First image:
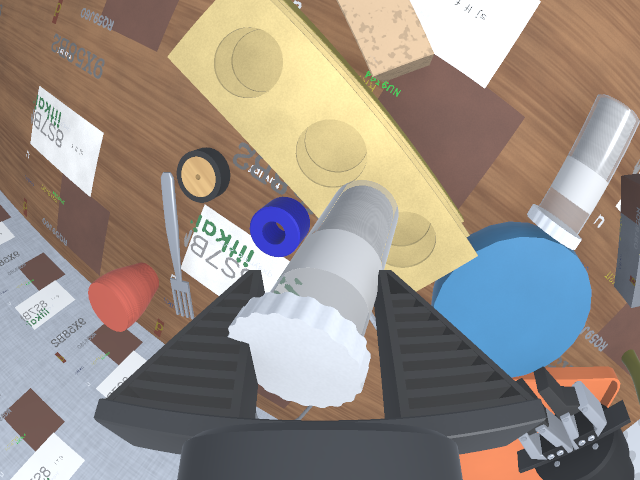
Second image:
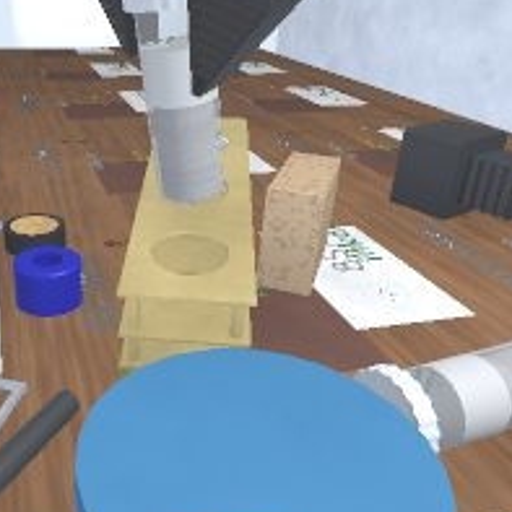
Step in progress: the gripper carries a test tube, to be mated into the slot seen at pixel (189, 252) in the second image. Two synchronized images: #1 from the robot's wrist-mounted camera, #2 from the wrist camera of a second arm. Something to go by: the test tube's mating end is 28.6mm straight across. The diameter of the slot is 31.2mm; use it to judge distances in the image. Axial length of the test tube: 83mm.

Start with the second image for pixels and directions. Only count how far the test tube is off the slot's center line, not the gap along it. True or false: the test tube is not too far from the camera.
False

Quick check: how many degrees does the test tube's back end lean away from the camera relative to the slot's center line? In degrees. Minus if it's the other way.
5

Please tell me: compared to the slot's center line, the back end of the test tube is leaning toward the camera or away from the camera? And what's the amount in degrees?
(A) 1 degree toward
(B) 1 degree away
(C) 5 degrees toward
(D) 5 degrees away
D

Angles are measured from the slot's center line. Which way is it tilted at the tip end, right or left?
right

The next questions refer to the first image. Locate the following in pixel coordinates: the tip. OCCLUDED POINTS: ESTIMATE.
[365, 210]

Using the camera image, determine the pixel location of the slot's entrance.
[403, 241]

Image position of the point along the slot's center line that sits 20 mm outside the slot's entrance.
[406, 264]

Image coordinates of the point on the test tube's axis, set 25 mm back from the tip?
[351, 241]

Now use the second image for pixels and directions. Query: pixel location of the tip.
[191, 192]

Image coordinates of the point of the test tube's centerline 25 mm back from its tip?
[186, 136]

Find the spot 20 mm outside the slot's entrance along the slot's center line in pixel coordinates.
[192, 209]

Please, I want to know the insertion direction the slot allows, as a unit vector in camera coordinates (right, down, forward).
[0.00, 0.82, 0.58]

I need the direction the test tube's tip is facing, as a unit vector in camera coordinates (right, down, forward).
[0.13, 0.86, 0.49]

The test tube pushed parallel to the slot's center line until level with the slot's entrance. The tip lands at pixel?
[190, 215]

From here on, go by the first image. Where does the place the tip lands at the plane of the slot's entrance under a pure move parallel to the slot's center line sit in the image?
[366, 199]
